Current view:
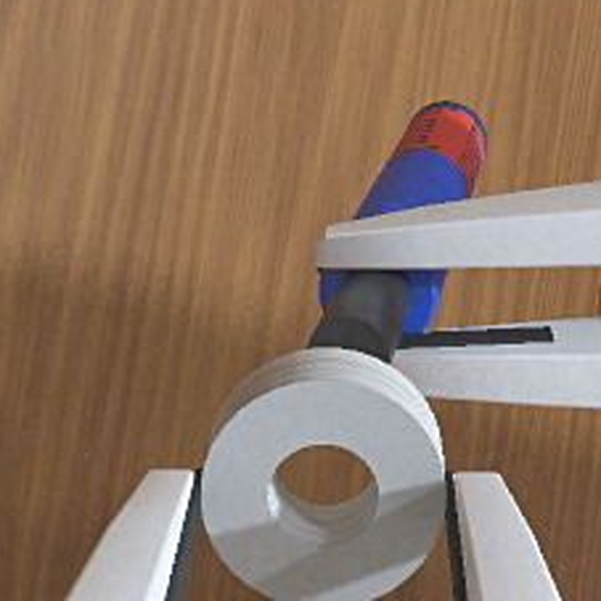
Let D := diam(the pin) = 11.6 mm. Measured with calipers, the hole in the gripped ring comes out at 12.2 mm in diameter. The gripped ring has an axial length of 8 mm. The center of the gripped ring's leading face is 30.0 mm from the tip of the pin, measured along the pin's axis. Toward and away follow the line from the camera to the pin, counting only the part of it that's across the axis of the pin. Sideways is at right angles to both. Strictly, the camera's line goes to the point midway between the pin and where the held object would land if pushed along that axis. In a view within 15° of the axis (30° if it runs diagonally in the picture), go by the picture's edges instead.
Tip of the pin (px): [347, 357]
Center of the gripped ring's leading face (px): [325, 456]
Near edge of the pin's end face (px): [364, 320]
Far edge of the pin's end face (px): [332, 393]
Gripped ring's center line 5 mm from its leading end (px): [324, 479]
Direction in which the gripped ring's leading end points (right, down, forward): [-0.01, -0.15, 0.99]
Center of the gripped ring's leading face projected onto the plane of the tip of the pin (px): [367, 356]

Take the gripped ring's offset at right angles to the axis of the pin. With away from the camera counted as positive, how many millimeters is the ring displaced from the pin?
-1.3 mm

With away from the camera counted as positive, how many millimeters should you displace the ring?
1.3 mm

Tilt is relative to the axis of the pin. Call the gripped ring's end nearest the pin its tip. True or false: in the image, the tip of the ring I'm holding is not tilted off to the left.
False

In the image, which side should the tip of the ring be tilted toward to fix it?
Right
